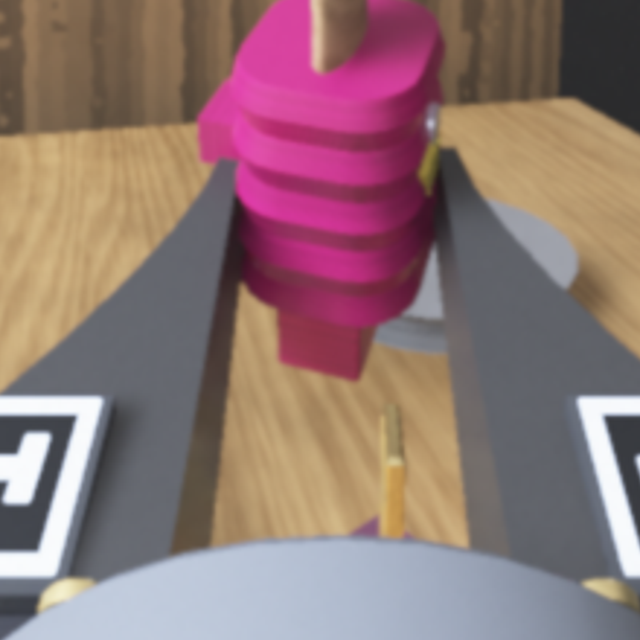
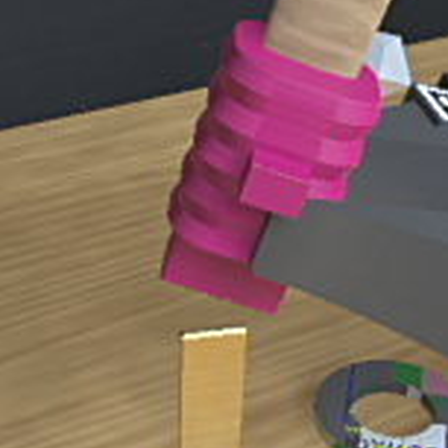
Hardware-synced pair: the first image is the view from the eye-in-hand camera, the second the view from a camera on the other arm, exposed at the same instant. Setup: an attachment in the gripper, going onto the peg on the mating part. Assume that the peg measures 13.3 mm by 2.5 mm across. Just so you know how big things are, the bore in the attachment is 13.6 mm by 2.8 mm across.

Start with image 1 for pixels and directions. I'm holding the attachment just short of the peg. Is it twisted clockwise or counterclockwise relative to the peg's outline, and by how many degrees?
Clockwise, 17 degrees.
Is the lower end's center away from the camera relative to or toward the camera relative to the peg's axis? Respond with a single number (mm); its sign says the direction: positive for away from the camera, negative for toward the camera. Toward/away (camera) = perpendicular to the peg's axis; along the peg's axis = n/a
1
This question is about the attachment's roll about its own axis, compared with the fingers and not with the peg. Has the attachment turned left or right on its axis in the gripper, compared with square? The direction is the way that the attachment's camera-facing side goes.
Left
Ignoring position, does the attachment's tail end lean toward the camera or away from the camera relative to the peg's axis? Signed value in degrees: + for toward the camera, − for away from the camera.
17
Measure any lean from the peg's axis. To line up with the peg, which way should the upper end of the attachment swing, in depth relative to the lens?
Away from the lens
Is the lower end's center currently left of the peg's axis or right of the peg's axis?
Left
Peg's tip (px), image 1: [393, 429]
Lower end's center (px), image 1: [341, 311]
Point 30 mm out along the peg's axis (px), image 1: [399, 224]
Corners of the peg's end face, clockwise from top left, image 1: [385, 402], [397, 403], [403, 459], [389, 459]
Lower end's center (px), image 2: [218, 282]
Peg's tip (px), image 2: [213, 329]
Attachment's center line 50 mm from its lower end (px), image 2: [322, 26]
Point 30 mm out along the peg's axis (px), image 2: [218, 196]
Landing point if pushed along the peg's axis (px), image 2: [216, 353]
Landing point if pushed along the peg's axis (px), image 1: [338, 423]
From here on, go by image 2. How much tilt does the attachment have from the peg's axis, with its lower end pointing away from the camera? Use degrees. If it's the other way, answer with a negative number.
-3
